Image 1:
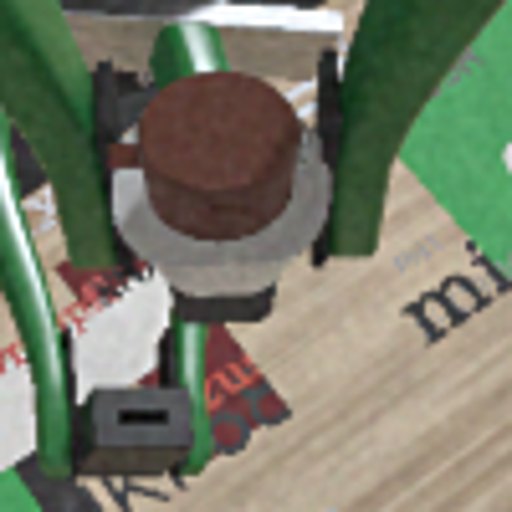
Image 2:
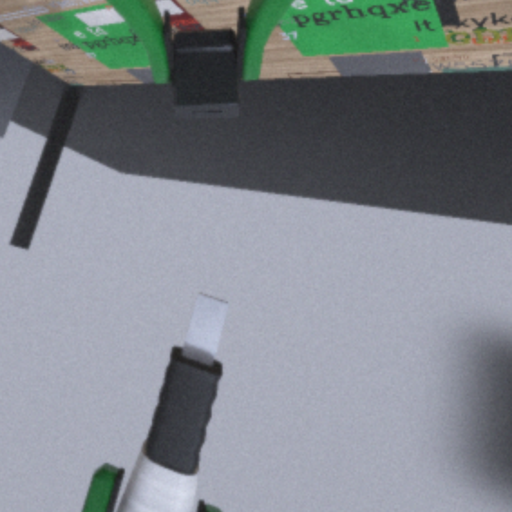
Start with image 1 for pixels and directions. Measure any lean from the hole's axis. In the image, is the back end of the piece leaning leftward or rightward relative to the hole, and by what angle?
Leftward, 17°

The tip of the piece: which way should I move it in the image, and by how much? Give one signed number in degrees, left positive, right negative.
17°

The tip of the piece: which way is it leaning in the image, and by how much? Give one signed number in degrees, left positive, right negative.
-17°

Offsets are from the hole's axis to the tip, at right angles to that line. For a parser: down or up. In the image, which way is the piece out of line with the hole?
up

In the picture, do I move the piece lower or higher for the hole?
Move it lower in the picture.

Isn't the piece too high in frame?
Yes

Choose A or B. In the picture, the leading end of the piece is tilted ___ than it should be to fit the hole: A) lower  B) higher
B

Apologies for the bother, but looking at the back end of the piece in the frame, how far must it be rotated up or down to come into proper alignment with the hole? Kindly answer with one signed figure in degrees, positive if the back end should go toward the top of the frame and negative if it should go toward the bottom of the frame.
+11°

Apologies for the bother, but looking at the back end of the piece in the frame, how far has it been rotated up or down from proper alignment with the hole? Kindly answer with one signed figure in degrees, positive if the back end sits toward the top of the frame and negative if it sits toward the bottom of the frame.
-11°
